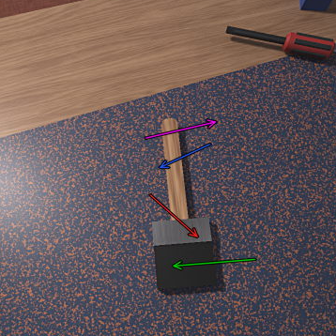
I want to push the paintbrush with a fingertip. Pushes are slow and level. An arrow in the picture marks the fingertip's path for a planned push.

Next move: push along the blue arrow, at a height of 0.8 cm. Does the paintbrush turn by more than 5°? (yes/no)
yes
